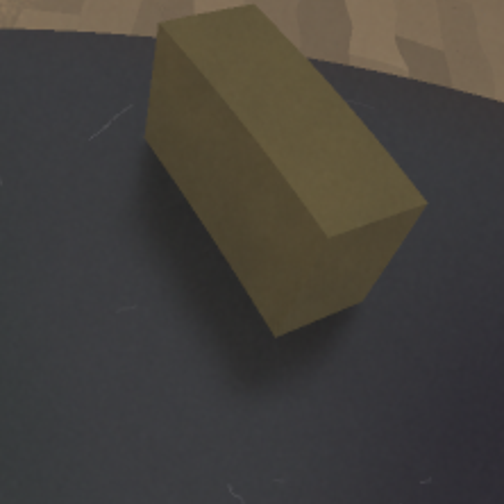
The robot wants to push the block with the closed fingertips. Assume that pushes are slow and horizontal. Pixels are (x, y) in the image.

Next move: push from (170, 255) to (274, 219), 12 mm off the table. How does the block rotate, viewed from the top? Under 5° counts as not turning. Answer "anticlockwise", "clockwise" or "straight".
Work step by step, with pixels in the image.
In the image, it goes mostly right.
The center of mass is at (267, 162). Projected to the push's height, it's at (257, 193).
The push's line passes below the center of mass.
Pushing right, below the center of mass, turns it counterclockwise.
Answer: anticlockwise
